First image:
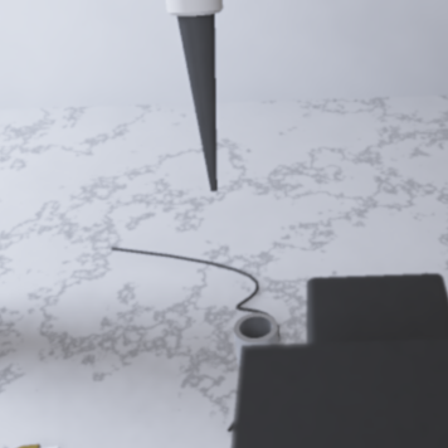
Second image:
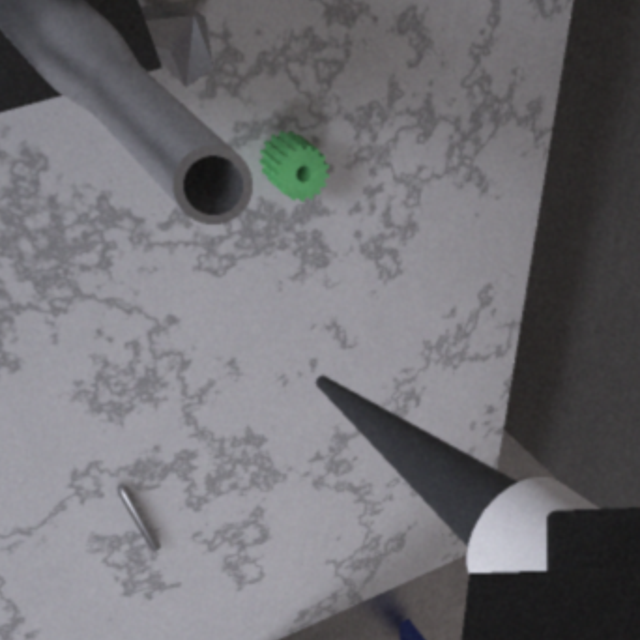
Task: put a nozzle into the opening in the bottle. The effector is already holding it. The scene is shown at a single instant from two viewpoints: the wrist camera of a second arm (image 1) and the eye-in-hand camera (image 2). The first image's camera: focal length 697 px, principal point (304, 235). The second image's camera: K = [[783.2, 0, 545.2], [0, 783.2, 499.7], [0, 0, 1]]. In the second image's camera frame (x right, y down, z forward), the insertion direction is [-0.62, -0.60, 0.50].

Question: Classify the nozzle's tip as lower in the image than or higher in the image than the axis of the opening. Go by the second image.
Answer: Lower
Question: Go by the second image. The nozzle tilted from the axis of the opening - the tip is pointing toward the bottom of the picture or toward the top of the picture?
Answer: Down
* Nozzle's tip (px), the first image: (213, 190)
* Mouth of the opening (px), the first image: (255, 327)
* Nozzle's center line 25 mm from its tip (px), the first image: (206, 113)
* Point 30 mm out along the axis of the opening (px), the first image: (249, 263)
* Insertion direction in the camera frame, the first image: [0.03, 0.83, 0.56]
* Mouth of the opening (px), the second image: (214, 186)
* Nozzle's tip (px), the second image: (322, 381)
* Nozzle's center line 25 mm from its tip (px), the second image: (396, 439)
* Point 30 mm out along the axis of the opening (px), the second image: (278, 249)
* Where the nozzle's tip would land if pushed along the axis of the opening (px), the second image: (175, 220)
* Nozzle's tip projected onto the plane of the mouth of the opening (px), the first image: (231, 338)
